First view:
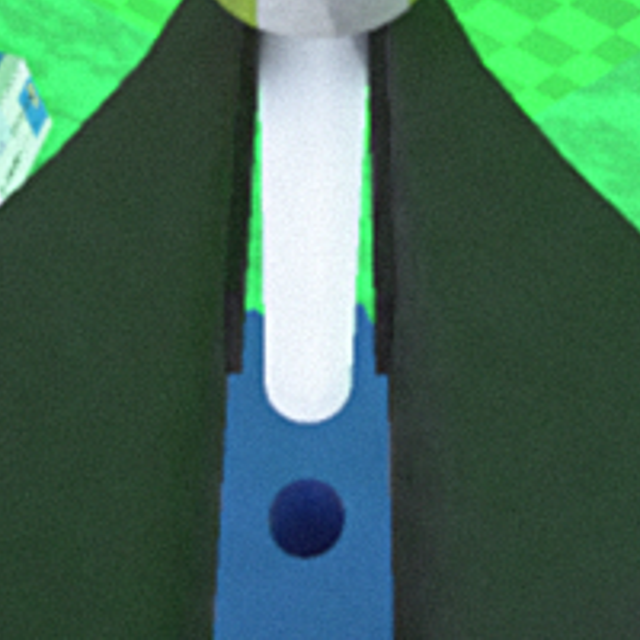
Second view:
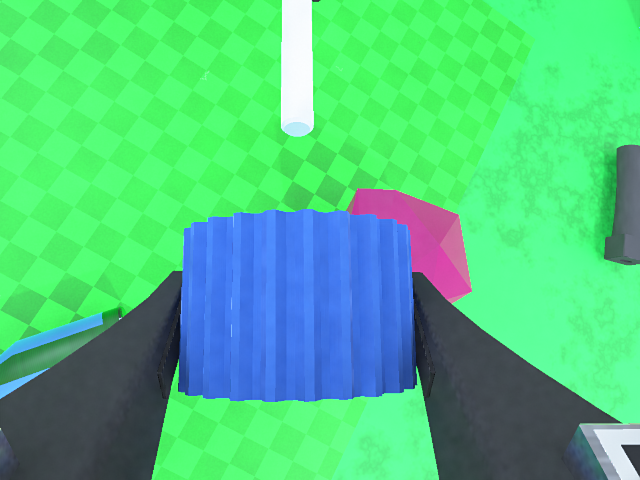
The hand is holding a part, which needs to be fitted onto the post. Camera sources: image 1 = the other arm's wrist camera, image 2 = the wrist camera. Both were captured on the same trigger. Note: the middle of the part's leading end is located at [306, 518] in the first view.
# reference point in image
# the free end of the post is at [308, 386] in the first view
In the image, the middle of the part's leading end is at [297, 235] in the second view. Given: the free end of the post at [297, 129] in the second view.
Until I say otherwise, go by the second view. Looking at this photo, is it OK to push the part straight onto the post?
No. Swing the part's tail end 10.5° nearer to the camera, pivoting on its leading end. Then slide it straight on.
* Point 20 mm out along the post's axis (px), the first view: [305, 522]
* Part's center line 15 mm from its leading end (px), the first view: [323, 571]
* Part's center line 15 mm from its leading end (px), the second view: [298, 334]
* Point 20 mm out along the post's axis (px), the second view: [297, 240]
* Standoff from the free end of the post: 19.2 mm
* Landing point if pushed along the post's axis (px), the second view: [297, 129]
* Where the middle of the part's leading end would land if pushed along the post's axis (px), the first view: [309, 386]
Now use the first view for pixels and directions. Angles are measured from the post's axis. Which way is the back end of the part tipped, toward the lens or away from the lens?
Away from the lens
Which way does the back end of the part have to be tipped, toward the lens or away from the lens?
Toward the lens
